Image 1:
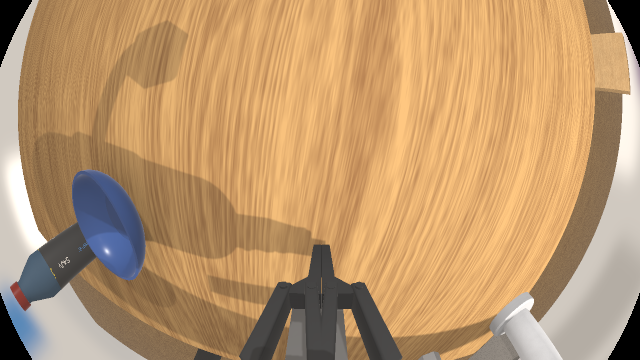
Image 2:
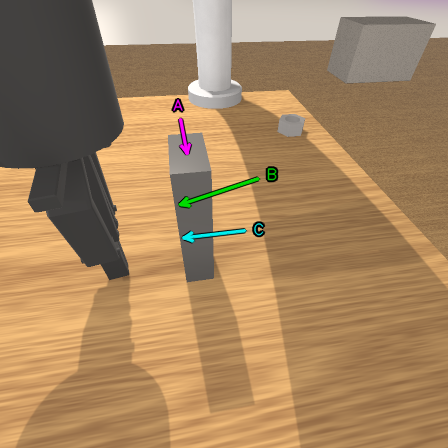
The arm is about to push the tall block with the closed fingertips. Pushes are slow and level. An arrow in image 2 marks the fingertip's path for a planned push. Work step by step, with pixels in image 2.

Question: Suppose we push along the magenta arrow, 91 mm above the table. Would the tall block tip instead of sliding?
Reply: Center of mass: (193, 214)
Path: (180, 119) to (186, 153)
The push is 91 mm up, and the edge of the base is 21 mm past the center of mass.
Tipping takes table friction over about 0.2, and most tables have more.
Answer: Yes.
